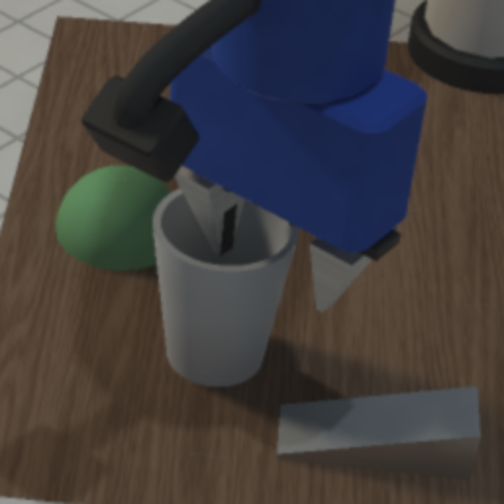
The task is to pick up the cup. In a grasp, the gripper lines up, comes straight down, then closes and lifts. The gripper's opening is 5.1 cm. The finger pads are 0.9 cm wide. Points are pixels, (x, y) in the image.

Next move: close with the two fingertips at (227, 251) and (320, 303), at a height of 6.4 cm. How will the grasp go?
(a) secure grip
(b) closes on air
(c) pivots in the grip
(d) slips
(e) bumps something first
a
